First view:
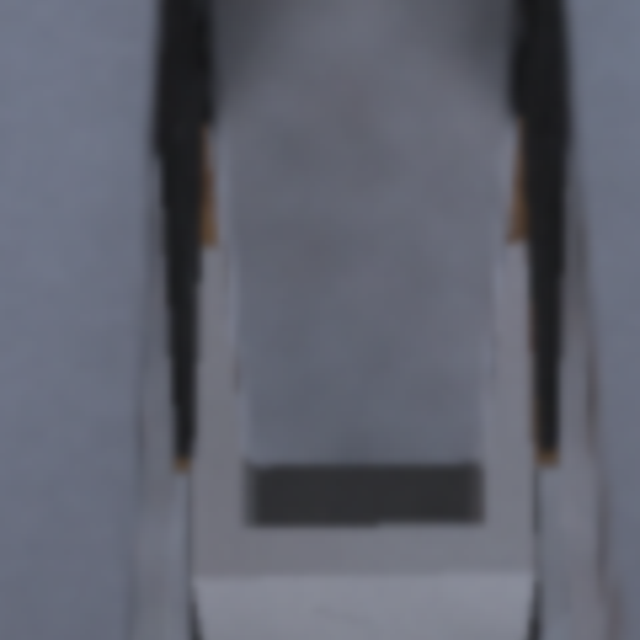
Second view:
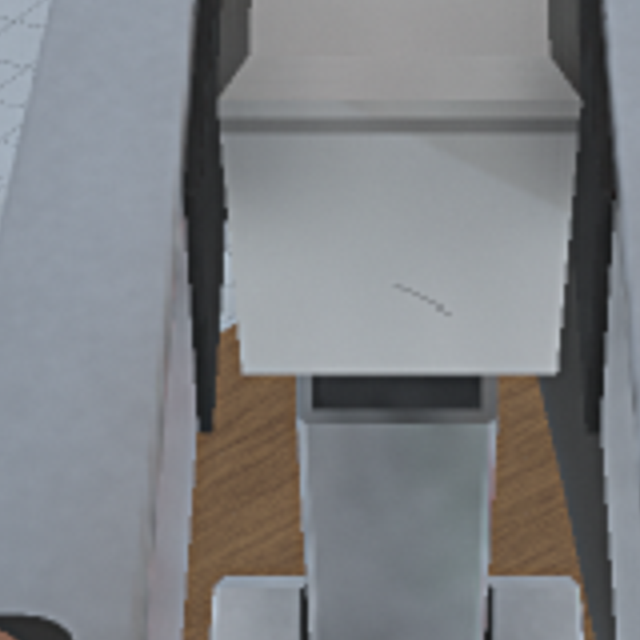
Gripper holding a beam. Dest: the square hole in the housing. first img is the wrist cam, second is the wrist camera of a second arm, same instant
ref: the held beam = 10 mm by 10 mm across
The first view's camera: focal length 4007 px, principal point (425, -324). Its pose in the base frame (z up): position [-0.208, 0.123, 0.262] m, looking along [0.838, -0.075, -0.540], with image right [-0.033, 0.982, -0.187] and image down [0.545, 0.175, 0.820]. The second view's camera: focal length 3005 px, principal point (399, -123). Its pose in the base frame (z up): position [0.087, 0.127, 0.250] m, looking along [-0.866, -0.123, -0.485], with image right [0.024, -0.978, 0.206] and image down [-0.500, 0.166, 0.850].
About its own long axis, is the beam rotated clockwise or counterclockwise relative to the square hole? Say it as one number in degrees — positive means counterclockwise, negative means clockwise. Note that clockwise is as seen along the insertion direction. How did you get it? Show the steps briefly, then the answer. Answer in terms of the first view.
Across its tip, its midline runs from (241, 345) to (486, 342)
Matched to the square hole, that would run from (241, 345) to (486, 342)
So it's rolled about 0°
So: 0

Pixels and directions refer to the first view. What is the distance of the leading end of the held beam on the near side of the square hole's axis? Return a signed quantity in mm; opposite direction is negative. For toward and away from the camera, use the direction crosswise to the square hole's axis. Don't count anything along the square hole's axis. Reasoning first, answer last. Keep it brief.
The first view: tip at (364, 344), square hole at (362, 407)
The second view: tip at (397, 333), square hole at (399, 236)
Let g be the gap along the axis, d the offset away from the first view's camera, and s the offset to the right in the first view
s ≈ 0.1 mm
In the first view it looks 2.6 mm out along the axis: 0.28 g + 0.96 d = 2.6
In the second view it looks 4.8 mm out along the axis: 0.5 g - 0.87 d = 4.8
Solving: g = 9.5 mm, d = -0.1 mm
So: 0.1

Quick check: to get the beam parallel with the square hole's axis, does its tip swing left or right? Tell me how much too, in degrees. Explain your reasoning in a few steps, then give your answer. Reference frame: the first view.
Tip at (364, 344)
30 mm back along its center line: (362, 80)
If it were straight, that would be at (361, 84)
The difference has a component of 0.9 px right
At about 29.21 px/mm, that's 0.9 / 29.21 = 0.0 mm
Its back end leans asin(0.0 / 30) = 0° that way
So: 0°

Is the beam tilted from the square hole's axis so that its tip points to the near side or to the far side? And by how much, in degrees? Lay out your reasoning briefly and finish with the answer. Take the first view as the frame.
If it were straight, the beam would be seen about 17° from end-on
It's seen about 17° from end-on
Its back end leans 17 - 17 = 0°
So: 0°

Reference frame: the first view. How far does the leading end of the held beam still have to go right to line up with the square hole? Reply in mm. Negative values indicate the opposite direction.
-0.1

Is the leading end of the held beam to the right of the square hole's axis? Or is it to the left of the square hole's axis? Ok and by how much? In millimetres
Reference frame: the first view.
Right, 0.1 mm

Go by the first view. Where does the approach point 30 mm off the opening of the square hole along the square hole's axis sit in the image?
(359, 175)

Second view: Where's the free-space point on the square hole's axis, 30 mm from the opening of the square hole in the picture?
(399, 505)

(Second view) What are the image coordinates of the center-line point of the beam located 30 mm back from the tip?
(396, 575)

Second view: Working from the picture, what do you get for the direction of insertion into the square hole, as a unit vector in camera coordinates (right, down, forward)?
[0.00, -0.60, -0.80]

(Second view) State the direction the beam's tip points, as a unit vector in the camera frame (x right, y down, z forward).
[0.00, -0.59, -0.81]

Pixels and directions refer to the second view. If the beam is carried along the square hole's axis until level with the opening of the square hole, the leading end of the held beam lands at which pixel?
(397, 238)

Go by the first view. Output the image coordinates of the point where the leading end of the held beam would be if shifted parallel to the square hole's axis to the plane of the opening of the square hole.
(364, 409)
